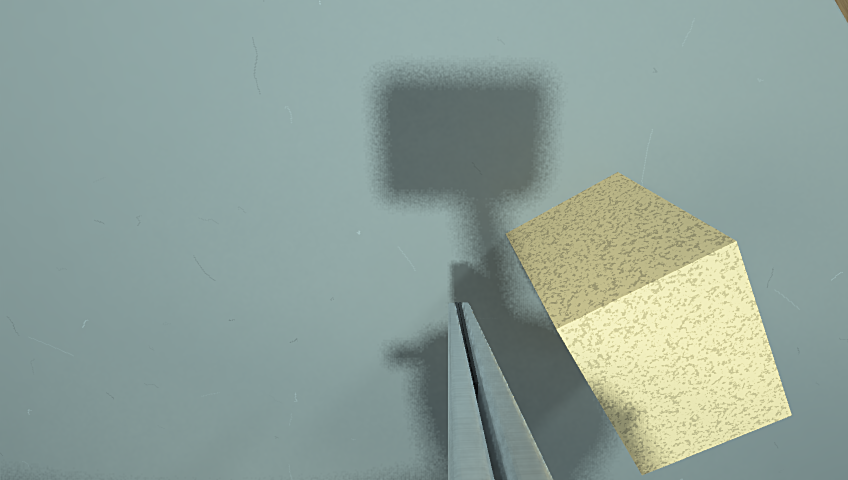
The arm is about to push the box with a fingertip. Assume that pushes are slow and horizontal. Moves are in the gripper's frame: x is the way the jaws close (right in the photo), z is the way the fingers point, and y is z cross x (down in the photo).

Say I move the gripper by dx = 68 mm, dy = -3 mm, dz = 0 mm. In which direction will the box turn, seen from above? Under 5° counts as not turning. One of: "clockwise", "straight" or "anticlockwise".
clockwise
